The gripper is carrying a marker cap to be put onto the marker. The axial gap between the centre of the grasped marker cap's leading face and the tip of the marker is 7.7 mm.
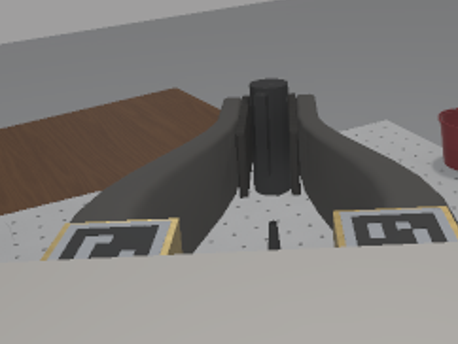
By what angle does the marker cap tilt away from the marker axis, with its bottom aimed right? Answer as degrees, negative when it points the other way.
-1

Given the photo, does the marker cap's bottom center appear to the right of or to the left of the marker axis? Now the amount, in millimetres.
right, 1 mm

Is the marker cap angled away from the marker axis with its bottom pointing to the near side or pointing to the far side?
near side

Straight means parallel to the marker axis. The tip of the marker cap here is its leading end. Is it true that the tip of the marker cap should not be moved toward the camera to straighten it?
Yes

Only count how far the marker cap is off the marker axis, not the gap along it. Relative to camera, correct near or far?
Near

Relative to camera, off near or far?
Far
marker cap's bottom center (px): (273, 188)
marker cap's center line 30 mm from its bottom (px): (268, 87)
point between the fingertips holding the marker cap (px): (270, 121)
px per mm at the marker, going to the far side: 1.9
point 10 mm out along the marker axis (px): (271, 190)
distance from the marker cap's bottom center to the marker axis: 6 mm
